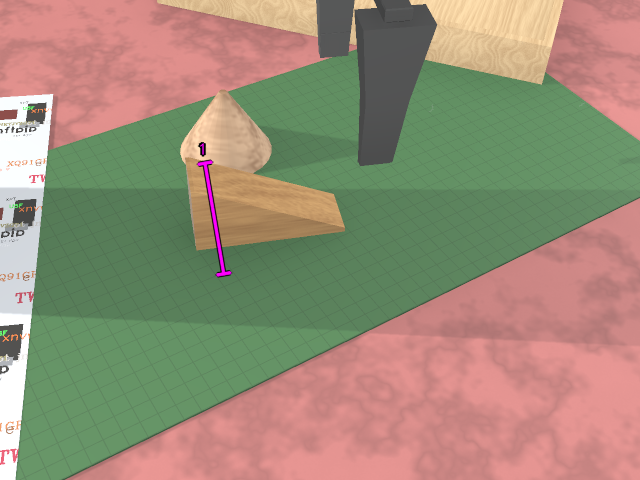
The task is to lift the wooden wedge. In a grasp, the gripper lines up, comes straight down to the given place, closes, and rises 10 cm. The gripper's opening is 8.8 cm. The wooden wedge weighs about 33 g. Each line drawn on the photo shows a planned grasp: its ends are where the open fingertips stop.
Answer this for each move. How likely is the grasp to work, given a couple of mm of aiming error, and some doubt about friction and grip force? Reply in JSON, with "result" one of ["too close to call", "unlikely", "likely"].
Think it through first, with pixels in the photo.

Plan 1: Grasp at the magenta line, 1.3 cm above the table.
Open fingertips: (205, 163) and (223, 273)
Way in: clear.
The fingers overlap it by 2.9 cm from their tips.
Width at the pads: 2.7 cm
Once gripped, the pads press on it head-on.
Weight: about 33 g
Center of mass: (245, 207), 1.8 cm horizontally from the middle of where it's gripped
The pads can hold that.
Answer: {"result": "likely"}
